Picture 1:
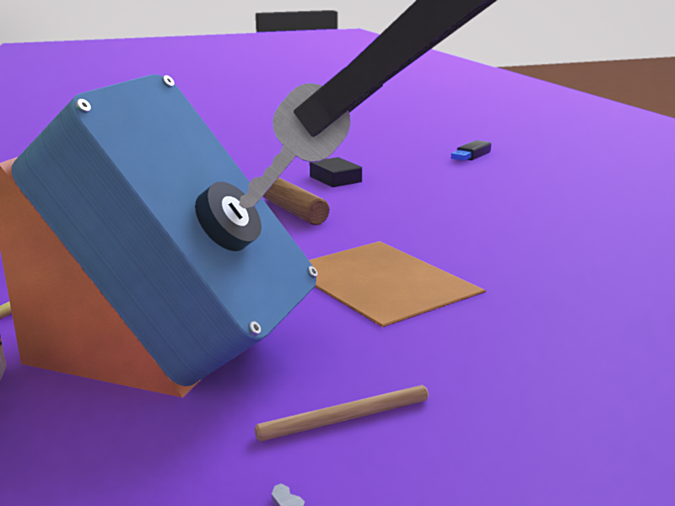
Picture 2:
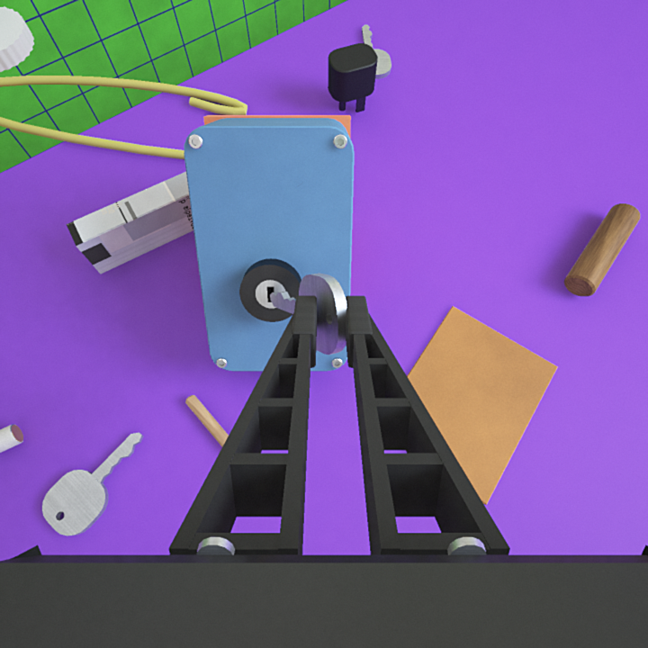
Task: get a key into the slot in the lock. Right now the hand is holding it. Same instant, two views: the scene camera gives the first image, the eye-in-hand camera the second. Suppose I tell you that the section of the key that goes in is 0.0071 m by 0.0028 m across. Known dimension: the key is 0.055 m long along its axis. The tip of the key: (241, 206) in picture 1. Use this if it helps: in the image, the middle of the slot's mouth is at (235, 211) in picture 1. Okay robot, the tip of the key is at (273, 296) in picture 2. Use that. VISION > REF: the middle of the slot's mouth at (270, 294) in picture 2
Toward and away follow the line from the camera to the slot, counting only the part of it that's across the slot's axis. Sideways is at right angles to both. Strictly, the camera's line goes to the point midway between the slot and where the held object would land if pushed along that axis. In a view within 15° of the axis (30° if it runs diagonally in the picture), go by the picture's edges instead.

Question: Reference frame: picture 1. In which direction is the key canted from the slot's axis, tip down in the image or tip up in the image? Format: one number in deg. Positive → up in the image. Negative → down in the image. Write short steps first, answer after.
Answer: Tip at (241, 206)
30 mm back along its center line: (291, 146)
If it were straight, that would be at (295, 163)
The difference has a component of 16.0 px up in the image
At about 2.7 px/mm, that's 16.0 / 2.7 = 5.9 mm
Its back end leans asin(5.9 / 30) = 11° that way, so its tip points down in the image
So: -11

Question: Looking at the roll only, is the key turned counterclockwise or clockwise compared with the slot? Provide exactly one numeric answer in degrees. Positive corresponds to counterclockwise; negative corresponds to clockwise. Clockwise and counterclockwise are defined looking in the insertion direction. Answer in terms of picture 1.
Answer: 0

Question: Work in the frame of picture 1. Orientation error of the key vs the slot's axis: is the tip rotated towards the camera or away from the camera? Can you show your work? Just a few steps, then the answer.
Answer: If it were straight, the key would be seen about 57° from end-on
It's seen about 88° from end-on
Its back end leans 88 - 57 = 31° away from the camera, so its tip points towards the camera
So: towards

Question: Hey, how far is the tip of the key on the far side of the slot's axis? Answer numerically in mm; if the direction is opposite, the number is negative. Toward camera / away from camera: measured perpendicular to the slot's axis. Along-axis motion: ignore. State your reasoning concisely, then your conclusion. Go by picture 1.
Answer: Picture 1: tip at (241, 206), slot at (235, 211)
Picture 2: tip at (273, 296), slot at (270, 294)
Let g be the gap along the axis, d the offset away from picture 1's camera, and s the offset downward in picture 1
s ≈ 0.1 mm
In picture 1 it looks 2.7 mm out along the axis: 0.83 g + 0.55 d = 2.7
In picture 2 it looks 1.2 mm across the axis (right is positive): 0.95 d + 0.32 s = 1.2
Solving: g = 2.4 mm, d = 1.2 mm
So: +1.2
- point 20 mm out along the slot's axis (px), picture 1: (270, 182)
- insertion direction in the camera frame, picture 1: [-0.72, 0.49, 0.49]
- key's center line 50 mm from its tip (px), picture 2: (333, 317)
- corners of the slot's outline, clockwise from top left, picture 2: (266, 286), (273, 286), (274, 302), (267, 302)
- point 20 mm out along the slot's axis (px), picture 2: (265, 315)
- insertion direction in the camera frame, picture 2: [0.00, -0.46, 0.89]
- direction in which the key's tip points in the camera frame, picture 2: [-0.49, -0.19, 0.85]
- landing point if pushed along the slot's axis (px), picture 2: (273, 294)
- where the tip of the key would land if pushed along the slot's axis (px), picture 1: (237, 210)
